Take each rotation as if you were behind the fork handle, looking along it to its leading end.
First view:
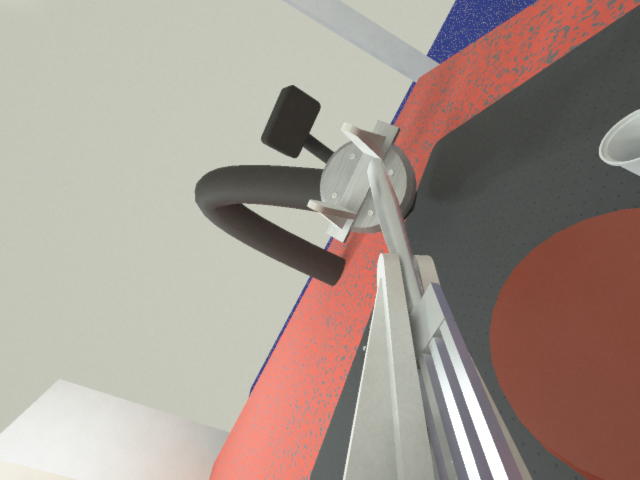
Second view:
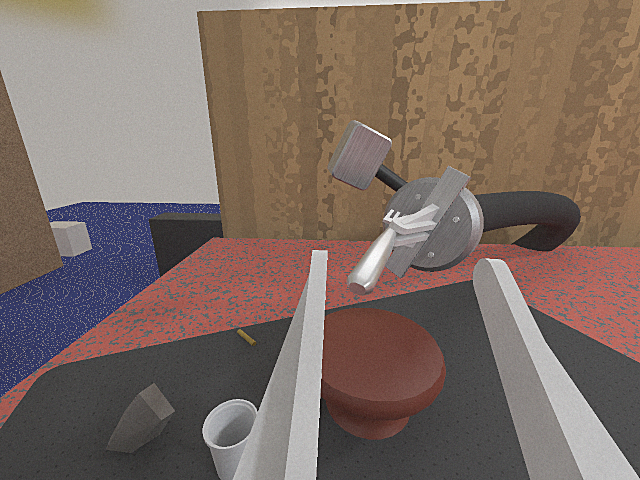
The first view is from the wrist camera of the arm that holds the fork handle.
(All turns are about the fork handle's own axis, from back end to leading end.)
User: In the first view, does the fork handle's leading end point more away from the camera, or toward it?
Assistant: away
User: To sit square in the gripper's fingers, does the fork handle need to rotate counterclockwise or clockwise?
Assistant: counterclockwise
